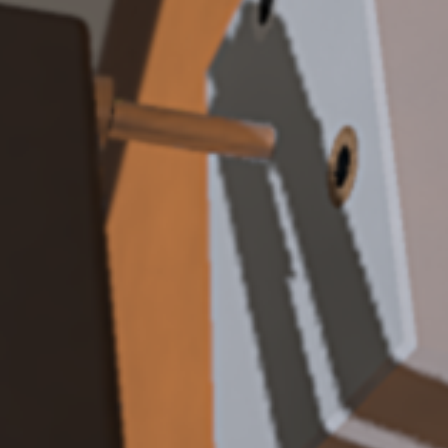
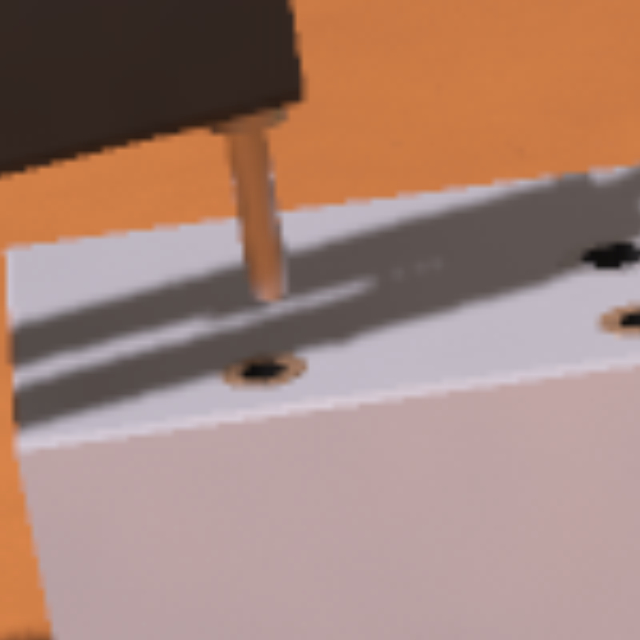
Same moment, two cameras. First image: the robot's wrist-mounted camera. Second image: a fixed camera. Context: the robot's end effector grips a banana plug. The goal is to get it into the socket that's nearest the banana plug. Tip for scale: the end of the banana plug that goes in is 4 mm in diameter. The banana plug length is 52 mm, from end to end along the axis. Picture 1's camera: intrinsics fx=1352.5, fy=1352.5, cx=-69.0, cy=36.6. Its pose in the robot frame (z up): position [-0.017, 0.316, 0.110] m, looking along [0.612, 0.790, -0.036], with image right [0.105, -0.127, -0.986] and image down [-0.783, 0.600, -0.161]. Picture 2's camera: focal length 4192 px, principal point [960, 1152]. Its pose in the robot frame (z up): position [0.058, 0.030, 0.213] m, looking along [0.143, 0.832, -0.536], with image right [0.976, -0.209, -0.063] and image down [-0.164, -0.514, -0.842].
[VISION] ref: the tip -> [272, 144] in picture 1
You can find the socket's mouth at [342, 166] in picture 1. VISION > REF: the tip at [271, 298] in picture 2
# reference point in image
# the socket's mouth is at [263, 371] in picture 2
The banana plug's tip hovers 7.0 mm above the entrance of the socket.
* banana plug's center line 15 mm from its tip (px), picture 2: [248, 150]
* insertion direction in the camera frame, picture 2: [0.06, 0.84, 0.54]
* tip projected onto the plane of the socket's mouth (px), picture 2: [282, 366]
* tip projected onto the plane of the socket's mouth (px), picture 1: [338, 155]
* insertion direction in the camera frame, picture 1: [0.99, 0.16, 0.04]
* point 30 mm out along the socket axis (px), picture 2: [215, 74]
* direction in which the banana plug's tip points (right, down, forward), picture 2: [0.06, 0.84, 0.54]
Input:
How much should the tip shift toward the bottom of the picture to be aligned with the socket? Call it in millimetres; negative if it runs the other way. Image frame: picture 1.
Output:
1.1
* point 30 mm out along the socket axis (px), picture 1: [57, 120]
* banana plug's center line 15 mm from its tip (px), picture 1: [132, 121]
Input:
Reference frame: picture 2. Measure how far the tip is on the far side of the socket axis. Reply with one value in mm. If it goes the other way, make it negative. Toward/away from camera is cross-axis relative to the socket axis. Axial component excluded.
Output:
0.9
